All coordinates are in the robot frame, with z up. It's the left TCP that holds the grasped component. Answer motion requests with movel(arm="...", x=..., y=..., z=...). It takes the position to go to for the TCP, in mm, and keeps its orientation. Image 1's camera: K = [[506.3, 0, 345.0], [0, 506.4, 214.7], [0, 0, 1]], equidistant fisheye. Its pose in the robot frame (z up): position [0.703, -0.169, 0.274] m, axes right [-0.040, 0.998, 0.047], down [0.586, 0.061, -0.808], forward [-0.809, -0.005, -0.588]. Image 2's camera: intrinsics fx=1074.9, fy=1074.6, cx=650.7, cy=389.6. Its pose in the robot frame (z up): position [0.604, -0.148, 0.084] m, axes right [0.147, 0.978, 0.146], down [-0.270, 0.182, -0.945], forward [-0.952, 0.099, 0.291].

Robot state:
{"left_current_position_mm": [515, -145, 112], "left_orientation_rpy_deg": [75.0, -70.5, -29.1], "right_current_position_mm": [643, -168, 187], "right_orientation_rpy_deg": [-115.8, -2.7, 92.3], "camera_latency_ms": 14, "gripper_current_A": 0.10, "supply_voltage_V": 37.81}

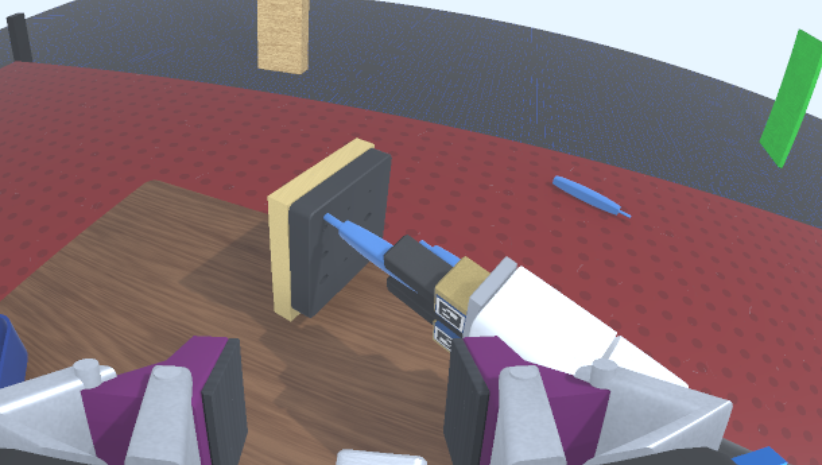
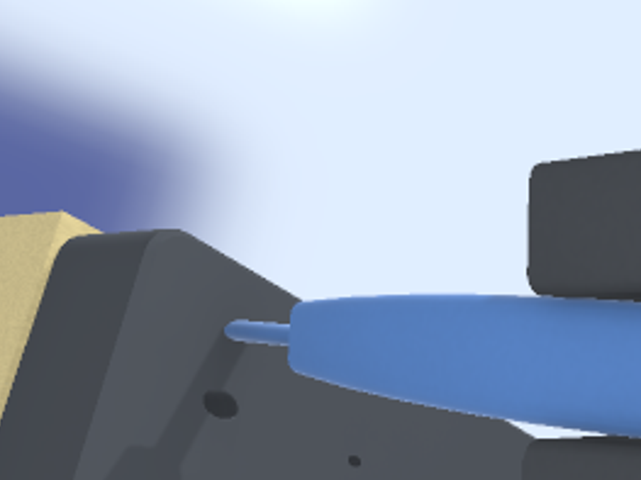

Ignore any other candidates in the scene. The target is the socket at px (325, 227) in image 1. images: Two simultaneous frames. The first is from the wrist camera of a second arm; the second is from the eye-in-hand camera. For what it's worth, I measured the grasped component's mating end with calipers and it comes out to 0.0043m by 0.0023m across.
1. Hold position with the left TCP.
movel(arm="left", x=515, y=-145, z=112)
